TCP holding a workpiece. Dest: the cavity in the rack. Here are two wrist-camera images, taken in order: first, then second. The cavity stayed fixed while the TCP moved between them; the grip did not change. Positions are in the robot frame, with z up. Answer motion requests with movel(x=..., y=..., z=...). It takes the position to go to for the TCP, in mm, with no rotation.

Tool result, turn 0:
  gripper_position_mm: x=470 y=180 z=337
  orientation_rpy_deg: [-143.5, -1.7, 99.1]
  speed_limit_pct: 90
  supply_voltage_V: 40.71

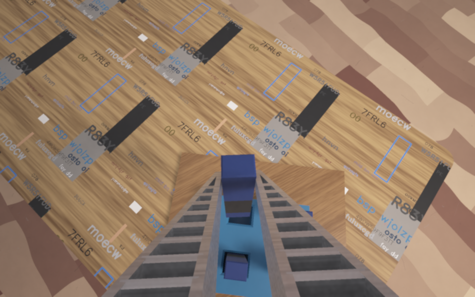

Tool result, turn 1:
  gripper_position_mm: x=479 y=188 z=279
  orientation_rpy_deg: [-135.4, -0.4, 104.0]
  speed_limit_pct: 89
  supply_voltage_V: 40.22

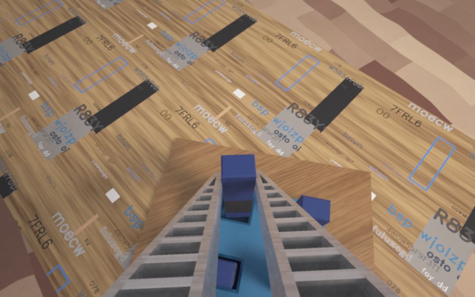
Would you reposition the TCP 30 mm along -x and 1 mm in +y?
movel(x=449, y=189, z=279)
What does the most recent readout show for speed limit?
89%
